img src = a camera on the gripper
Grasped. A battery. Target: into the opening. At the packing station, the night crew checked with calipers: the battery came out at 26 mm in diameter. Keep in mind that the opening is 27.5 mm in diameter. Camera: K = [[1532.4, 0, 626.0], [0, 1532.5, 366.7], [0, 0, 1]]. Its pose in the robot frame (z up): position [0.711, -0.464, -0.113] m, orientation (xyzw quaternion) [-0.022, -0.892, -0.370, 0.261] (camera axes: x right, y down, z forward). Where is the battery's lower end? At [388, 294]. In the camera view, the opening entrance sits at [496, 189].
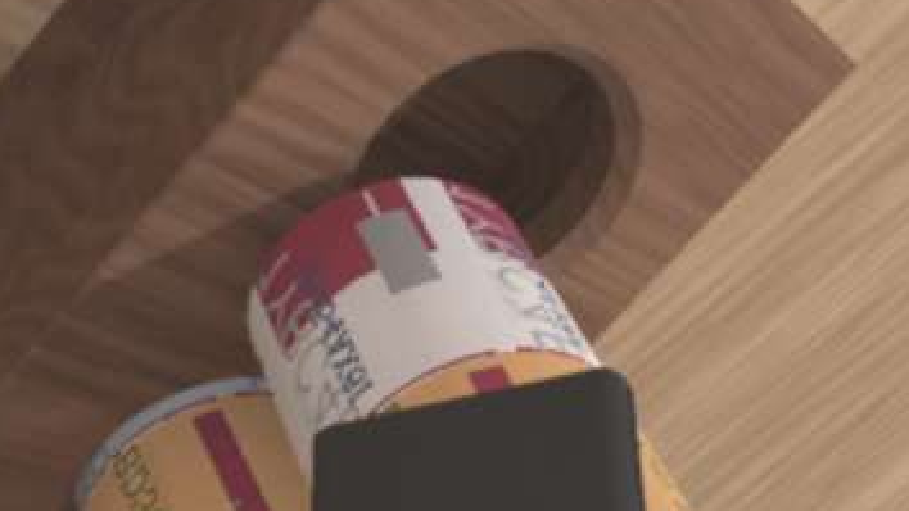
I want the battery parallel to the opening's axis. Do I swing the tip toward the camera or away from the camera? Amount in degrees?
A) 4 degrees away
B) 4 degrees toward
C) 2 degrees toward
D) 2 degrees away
B
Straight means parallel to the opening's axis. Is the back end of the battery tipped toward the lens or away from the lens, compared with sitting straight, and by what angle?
Toward the lens, 4°
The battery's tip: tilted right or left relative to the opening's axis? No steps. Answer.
Right
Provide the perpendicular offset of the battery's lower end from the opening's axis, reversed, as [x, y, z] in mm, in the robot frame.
[-12.0, -6.5, 0.0]
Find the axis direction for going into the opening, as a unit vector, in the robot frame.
[0.00, 0.00, -1.00]
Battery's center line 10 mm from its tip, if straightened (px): [433, 365]
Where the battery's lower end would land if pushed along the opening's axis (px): [372, 268]
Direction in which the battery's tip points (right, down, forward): [-0.41, -0.64, 0.65]
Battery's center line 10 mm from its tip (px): [424, 364]
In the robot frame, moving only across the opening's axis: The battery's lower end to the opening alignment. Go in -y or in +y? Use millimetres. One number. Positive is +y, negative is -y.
-6.5
